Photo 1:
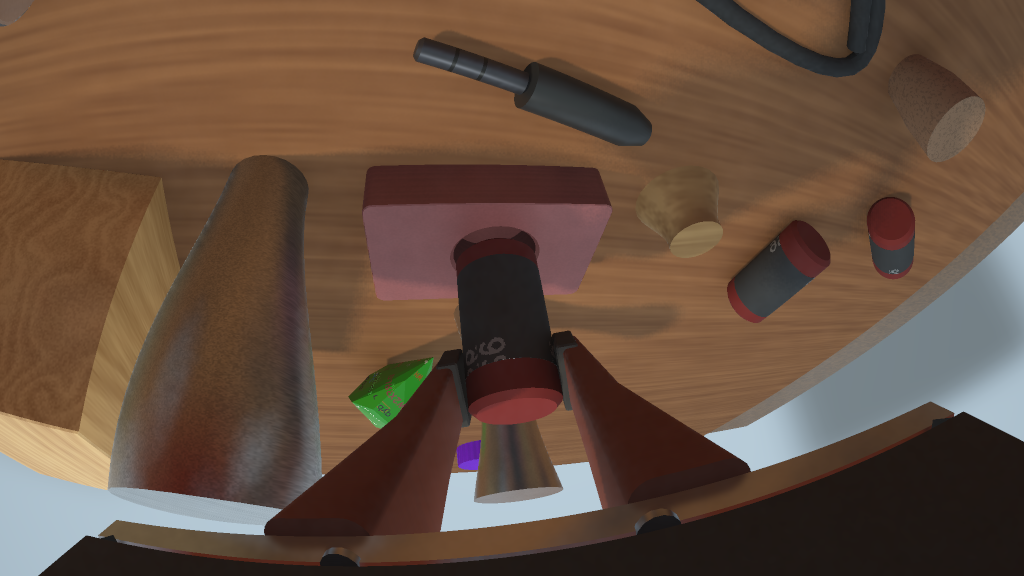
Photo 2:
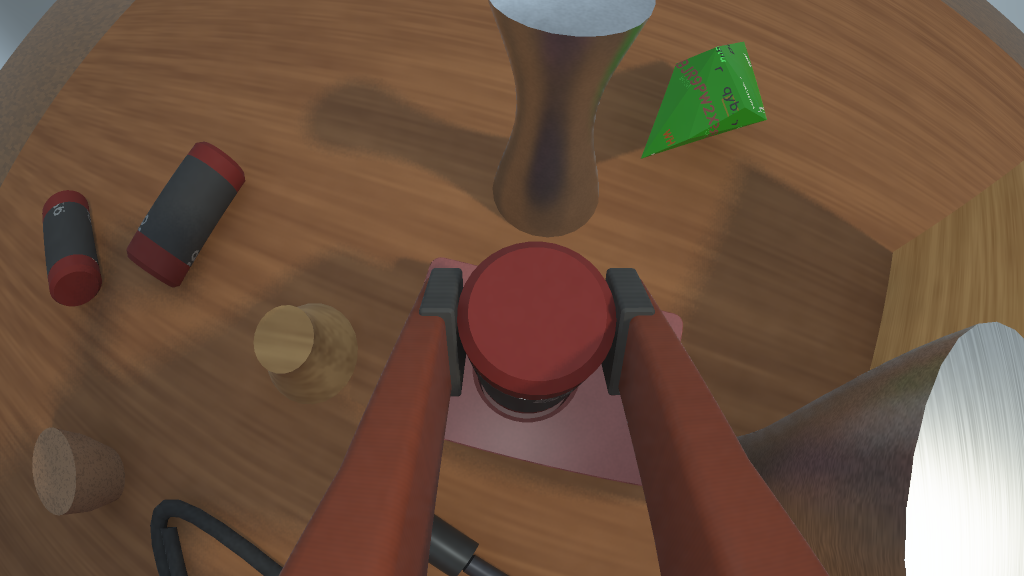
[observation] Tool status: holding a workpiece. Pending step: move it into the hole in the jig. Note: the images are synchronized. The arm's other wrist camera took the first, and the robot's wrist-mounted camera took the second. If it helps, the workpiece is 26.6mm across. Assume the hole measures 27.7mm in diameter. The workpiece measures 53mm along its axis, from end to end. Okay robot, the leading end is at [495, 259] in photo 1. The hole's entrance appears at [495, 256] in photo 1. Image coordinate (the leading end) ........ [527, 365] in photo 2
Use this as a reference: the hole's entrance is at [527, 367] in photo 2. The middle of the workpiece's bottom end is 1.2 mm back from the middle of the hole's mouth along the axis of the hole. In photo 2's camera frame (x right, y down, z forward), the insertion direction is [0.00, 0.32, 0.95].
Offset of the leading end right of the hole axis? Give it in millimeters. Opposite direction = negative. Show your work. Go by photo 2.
Leading end at [527, 365], hole at [527, 367]
Gap along the axis ≈ 1.2 mm
Pushed straight in, it lands at [527, 365]
Its miss has a component of 0.1 px right
Scale that way ≈ 3.67 px/mm
Offset = 0.1 / 3.67 = 0.0 mm
So: 0.0
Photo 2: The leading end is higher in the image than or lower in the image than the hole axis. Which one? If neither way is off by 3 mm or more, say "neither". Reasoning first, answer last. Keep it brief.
Leading end at [527, 365], hole at [527, 367]
Gap along the axis ≈ 1.2 mm
Pushed straight in, it lands at [527, 365]
Its miss has a component of 1.8 px up in the image
Scale that way ≈ 3.6 px/mm
Offset = 1.8 / 3.6 = 0.5 mm
So: neither
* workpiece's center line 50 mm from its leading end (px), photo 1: [515, 403]
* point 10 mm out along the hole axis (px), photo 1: [498, 280]
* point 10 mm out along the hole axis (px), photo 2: [528, 361]
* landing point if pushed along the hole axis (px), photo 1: [495, 256]
